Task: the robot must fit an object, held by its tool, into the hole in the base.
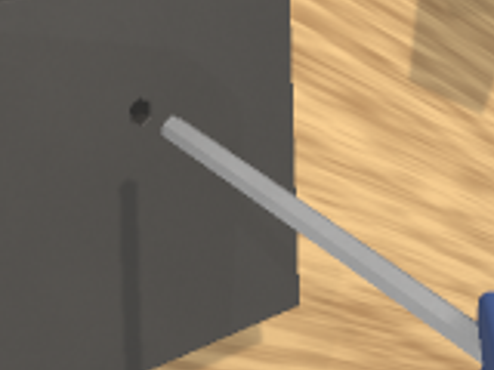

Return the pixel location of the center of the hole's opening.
(141, 112)

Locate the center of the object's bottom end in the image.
(171, 126)

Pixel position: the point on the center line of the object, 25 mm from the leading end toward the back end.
(301, 216)

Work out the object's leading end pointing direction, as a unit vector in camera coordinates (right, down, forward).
[-0.67, -0.53, 0.52]

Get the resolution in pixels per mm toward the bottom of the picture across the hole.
7.9

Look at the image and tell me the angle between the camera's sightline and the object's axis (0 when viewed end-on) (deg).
41.1

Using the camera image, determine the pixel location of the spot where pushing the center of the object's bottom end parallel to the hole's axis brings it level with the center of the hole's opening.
(124, 112)

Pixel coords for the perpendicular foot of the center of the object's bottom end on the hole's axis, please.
(187, 126)

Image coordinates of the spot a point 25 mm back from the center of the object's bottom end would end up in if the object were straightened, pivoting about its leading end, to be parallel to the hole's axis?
(314, 171)

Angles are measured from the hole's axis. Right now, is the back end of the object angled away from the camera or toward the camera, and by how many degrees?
Away from the camera, 1.9 degrees

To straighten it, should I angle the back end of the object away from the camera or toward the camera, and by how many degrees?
Toward the camera, 1.9 degrees

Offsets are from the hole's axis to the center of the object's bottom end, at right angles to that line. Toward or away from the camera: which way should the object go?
Away from the camera

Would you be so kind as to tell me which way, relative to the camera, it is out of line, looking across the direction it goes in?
Toward the camera

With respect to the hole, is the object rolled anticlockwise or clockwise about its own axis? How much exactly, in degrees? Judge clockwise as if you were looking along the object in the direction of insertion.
Unclear from this view: probably between 23.0° clockwise and 15.0° anticlockwise. A closer look or another angle would help.
